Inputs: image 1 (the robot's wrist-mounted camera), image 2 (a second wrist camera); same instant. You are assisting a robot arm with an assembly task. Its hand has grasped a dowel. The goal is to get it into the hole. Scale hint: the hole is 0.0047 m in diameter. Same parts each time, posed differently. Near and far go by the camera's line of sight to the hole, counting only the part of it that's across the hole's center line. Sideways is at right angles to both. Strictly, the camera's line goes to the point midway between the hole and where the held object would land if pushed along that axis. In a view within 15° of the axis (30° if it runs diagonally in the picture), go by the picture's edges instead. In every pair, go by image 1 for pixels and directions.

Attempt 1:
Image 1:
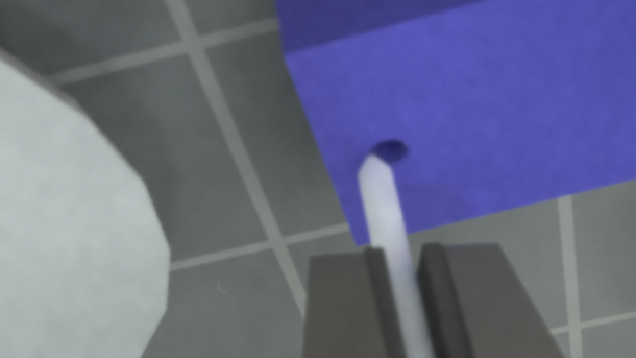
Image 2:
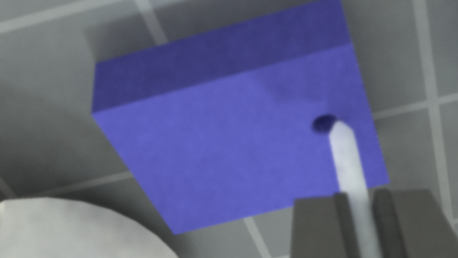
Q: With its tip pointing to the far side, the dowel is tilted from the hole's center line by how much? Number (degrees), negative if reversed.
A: 0
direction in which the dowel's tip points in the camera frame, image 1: [-0.08, -0.72, 0.69]

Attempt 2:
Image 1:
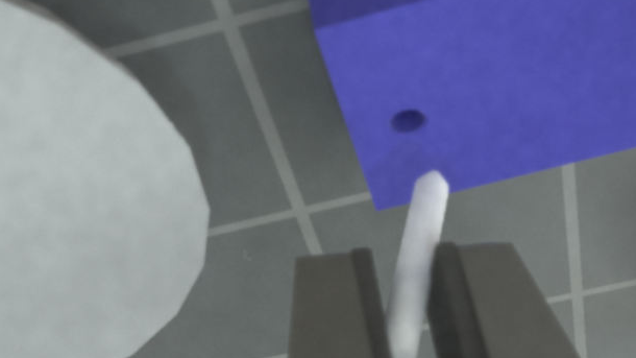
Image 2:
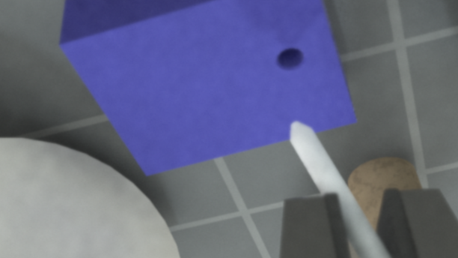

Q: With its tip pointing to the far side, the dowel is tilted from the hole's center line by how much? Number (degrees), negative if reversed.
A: +13
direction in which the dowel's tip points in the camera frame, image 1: [0.27, -0.60, 0.75]

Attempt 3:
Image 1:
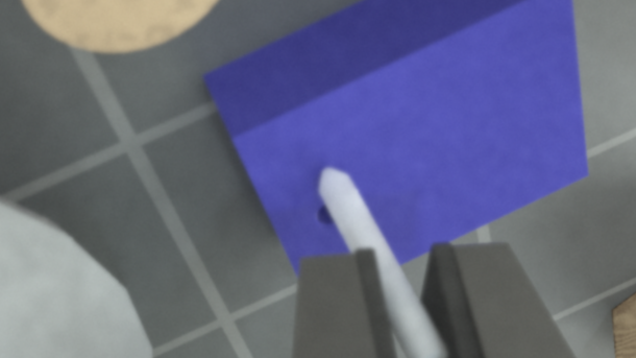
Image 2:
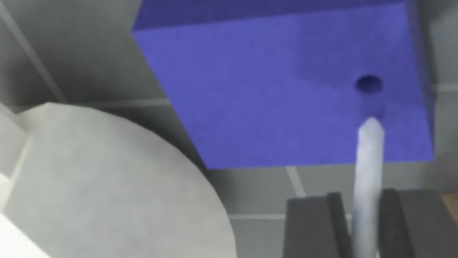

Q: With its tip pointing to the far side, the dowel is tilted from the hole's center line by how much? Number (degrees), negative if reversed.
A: 0
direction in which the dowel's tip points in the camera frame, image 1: [-0.32, -0.64, 0.70]

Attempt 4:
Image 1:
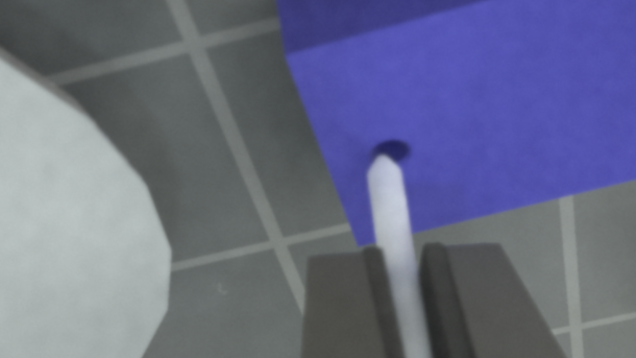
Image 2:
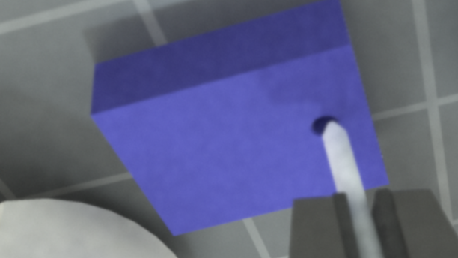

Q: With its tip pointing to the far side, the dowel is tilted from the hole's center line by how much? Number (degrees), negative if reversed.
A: +1
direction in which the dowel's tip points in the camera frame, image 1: [-0.02, -0.72, 0.69]
